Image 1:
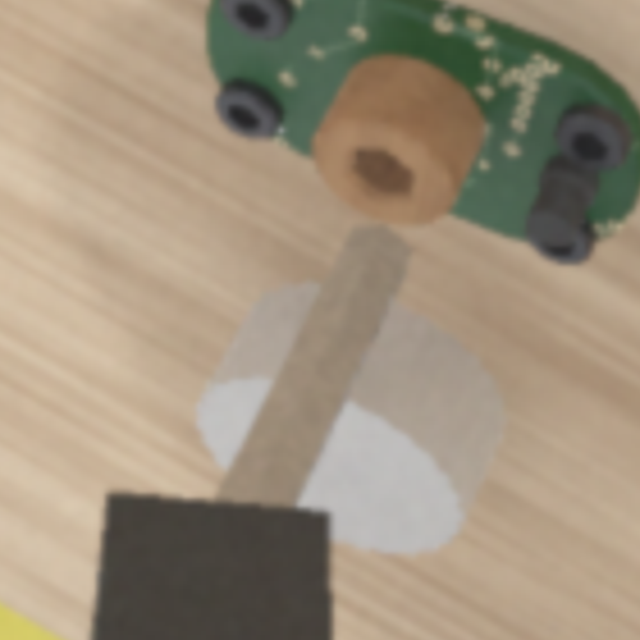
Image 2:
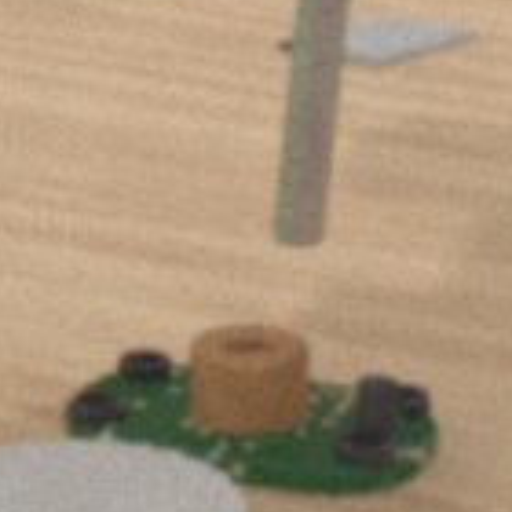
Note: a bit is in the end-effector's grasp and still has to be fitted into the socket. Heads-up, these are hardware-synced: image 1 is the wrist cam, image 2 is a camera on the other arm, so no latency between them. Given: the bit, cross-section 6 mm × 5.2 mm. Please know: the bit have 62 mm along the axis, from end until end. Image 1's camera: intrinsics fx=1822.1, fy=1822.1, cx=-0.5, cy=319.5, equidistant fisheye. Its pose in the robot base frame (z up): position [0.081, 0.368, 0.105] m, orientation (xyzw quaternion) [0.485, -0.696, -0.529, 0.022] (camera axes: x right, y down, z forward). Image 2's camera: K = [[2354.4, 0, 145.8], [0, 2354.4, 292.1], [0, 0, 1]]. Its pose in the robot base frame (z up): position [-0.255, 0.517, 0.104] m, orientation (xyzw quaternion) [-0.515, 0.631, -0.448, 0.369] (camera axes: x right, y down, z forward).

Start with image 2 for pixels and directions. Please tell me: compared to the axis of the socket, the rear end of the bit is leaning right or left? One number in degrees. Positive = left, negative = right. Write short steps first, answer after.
Tip at (297, 243)
20 mm back along its center line: (316, 66)
If it were straight, that would be at (300, 69)
The difference has a component of 16.5 px right
At about 9.07 px/mm, that's 16.5 / 9.07 = 1.8 mm
Its rear end leans asin(1.8 / 20) = 5° that way, so its tip points left
=> -5
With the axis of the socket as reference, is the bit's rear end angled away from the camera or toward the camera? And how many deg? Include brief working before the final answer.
If it were straight, the bit would be seen about 72° from end-on
It's seen about 81° from end-on
Its rear end leans 81 - 72 = 9° away from the camera, so its tip points toward the camera
=> 9° away
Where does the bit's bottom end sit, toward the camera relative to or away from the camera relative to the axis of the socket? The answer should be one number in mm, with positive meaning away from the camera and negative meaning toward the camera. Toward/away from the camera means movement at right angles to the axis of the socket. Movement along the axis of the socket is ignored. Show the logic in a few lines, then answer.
Image 2: tip at (297, 243), socket at (249, 342)
Image 1: tip at (380, 247), socket at (380, 176)
Let g be the gap along the axis, d the offset away from image 2's camera, and s the offset to the right in image 2
s ≈ 5.2 mm
In image 2 it looks 11.3 mm out along the axis: 0.94 g + 0.35 d = 11.3
In image 1 it looks 5.1 mm out along the axis: 0.81 g - 0.51 d - 0.28 s = 5.1
Solving: g = 10.6 mm, d = 3.9 mm
=> 3.9
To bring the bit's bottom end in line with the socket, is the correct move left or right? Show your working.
Tip at (297, 243), socket at (249, 342)
Gap along the axis ≈ 10.6 mm
Pushed straight in, it lands at (295, 331)
Its miss has a component of 46.0 px right
Scale that way ≈ 8.83 px/mm
Offset = 46.0 / 8.83 = 5.2 mm
=> Left
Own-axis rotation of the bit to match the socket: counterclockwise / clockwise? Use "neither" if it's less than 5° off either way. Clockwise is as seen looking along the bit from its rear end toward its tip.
neither
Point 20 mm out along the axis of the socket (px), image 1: (288, 353)
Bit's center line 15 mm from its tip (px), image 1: (318, 376)
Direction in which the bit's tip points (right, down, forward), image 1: [0.45, -0.68, 0.58]
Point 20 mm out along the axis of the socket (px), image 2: (251, 172)
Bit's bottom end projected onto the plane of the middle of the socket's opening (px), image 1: (427, 154)
